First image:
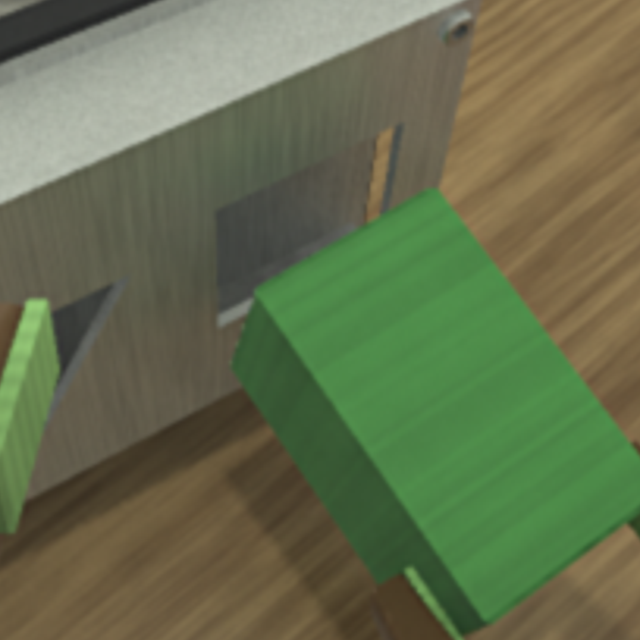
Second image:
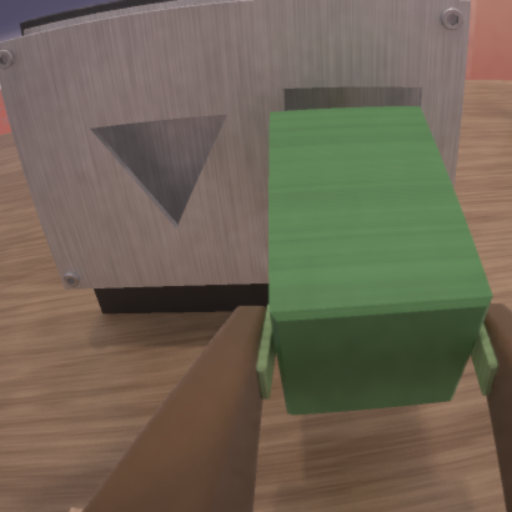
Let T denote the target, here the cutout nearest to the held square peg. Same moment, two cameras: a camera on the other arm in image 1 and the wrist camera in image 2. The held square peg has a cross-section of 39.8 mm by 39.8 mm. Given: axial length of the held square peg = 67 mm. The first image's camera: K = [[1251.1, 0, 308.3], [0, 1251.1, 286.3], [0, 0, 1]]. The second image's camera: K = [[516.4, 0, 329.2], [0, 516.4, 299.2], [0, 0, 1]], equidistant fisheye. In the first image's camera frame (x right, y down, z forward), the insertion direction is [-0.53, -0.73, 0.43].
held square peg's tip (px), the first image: (325, 276)
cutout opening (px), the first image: (307, 229)
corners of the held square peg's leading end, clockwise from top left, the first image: (256, 287), (426, 188), (381, 268), (232, 357)
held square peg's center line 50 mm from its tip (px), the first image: (482, 496)
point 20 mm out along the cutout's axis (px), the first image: (364, 304)
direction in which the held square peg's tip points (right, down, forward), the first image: [-0.56, -0.79, 0.22]
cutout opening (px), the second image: (352, 149)
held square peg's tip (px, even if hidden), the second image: (344, 164)
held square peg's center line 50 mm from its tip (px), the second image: (367, 301)
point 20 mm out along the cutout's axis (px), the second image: (356, 177)
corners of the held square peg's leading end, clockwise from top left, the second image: (274, 113), (414, 107), (402, 209), (284, 216)
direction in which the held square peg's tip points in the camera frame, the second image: [-0.08, -0.78, 0.62]
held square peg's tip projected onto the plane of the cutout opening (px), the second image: (343, 149)
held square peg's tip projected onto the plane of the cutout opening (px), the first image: (294, 235)
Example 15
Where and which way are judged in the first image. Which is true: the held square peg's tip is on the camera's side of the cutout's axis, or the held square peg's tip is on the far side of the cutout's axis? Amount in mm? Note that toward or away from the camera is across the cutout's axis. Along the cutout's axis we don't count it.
camera's side, 1 mm
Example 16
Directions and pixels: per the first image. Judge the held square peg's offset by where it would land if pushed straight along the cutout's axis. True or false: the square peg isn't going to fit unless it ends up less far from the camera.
False
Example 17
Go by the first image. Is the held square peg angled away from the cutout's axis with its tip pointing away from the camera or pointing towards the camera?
towards
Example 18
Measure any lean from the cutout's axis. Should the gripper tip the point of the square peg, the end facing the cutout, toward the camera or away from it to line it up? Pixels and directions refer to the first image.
Away from it
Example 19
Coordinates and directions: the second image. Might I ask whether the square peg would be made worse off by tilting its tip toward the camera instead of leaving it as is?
Yes
